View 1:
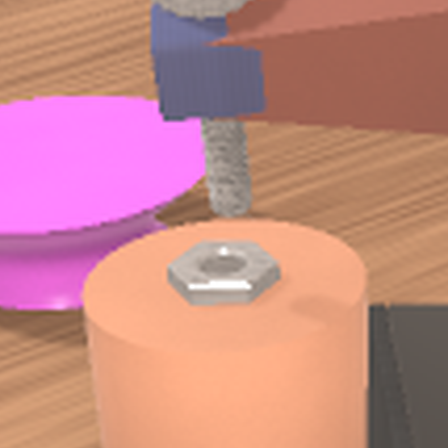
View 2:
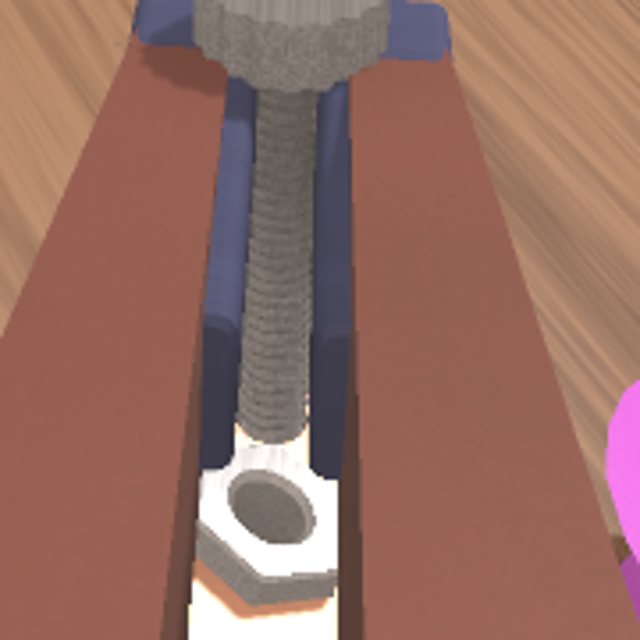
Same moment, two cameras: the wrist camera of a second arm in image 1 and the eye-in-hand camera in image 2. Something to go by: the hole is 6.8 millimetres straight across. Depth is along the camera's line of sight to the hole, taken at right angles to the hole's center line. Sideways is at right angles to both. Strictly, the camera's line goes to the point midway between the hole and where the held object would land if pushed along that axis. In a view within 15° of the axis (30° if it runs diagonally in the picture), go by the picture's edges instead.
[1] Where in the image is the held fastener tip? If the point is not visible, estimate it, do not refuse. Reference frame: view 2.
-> [271, 421]

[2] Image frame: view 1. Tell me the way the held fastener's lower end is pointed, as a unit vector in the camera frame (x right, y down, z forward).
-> [0.07, 0.64, 0.77]

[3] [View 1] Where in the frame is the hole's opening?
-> [222, 261]

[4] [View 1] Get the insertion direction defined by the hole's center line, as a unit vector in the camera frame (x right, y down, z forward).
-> [0.06, 0.84, 0.54]

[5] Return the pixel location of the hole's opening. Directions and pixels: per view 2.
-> [271, 507]

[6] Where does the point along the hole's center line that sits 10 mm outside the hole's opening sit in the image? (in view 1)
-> [217, 197]

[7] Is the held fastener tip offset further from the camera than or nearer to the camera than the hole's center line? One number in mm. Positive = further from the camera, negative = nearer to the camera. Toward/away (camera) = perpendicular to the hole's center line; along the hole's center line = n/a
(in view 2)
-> -3.1

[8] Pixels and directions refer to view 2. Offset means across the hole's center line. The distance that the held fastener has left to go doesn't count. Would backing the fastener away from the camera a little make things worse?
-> No

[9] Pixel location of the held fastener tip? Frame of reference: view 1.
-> [231, 203]

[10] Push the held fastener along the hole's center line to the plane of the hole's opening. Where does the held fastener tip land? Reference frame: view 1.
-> [237, 272]

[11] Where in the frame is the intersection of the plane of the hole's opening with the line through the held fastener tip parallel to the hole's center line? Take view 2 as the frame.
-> [228, 512]

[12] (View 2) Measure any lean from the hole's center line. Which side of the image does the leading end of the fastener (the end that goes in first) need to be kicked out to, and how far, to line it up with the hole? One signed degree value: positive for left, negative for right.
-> 17°

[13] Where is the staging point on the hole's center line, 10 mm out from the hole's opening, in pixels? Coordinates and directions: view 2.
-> [312, 424]
